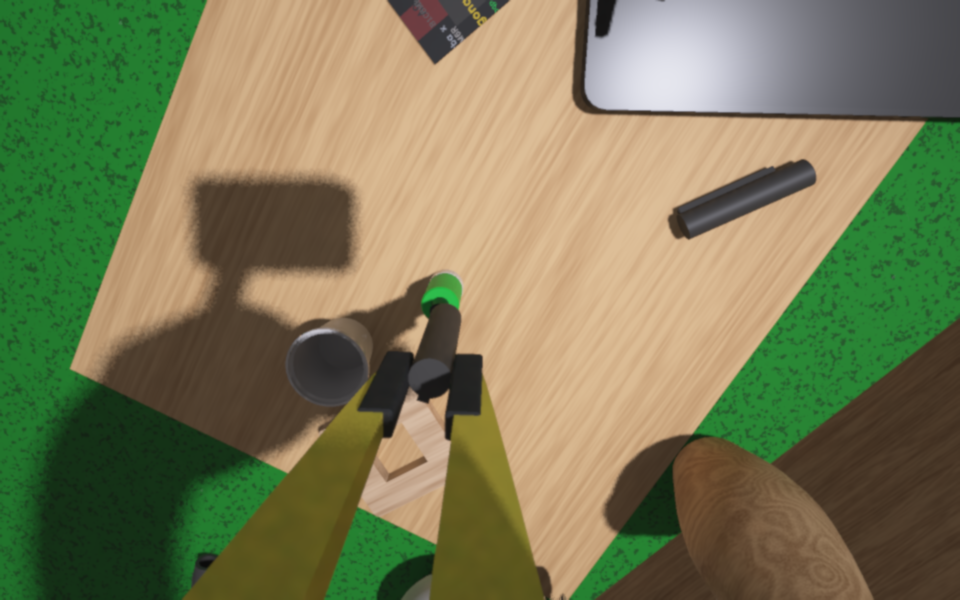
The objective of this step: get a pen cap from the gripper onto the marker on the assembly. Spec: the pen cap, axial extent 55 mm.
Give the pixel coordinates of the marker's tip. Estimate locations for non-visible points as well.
(436, 316)
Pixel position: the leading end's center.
(445, 318)
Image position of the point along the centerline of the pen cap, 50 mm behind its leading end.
(431, 372)
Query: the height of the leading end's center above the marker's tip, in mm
0.1 mm
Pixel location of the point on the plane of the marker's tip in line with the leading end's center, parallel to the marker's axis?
(445, 318)
